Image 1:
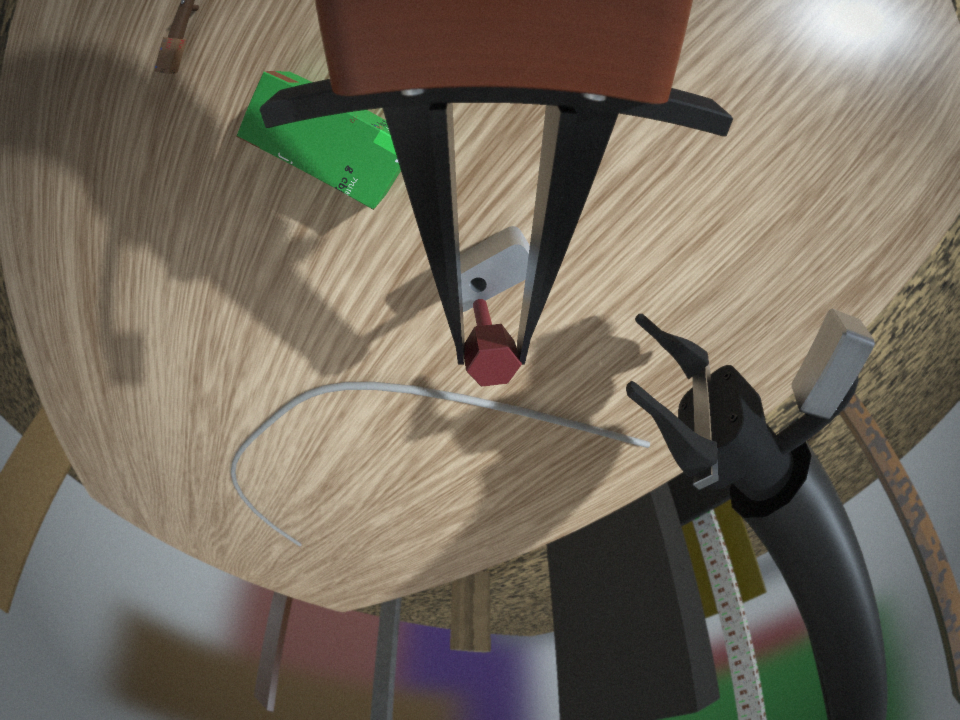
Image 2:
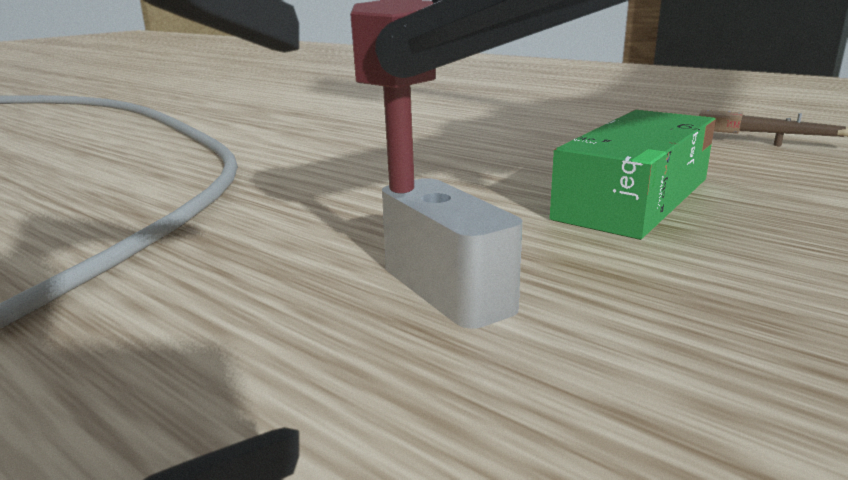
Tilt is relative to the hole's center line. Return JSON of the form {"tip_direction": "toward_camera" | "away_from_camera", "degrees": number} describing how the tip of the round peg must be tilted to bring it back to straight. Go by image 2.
{"tip_direction": "toward_camera", "degrees": 7}
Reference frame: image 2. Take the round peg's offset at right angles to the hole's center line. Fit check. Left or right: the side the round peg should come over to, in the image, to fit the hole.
Right
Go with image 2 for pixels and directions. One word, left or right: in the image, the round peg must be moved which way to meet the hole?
right
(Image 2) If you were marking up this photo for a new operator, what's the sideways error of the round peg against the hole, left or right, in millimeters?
Left, 9.4 mm
